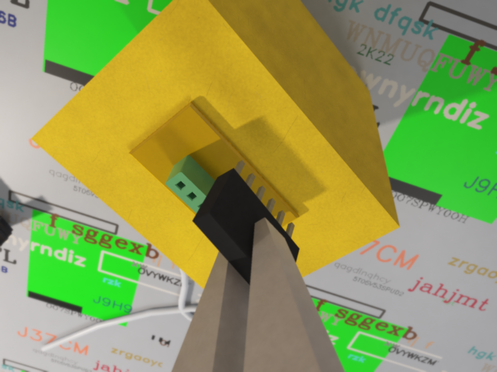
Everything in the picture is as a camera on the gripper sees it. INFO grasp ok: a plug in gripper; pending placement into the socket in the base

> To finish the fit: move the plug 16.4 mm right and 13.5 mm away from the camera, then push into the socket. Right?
No. That move goes the wrong way. Tilt the plug's rear end 8 deg right, pivoting on its leading end. Twist it 3 deg counterclockwise, as seen from its rear end. Move the plug 16.4 mm left and 13.5 mm away from the camera. Then push it straight in.
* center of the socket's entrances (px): (208, 212)
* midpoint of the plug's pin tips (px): (267, 194)
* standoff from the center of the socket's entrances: 2.4 mm
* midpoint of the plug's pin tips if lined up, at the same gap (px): (207, 216)
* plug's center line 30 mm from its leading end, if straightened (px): (256, 262)
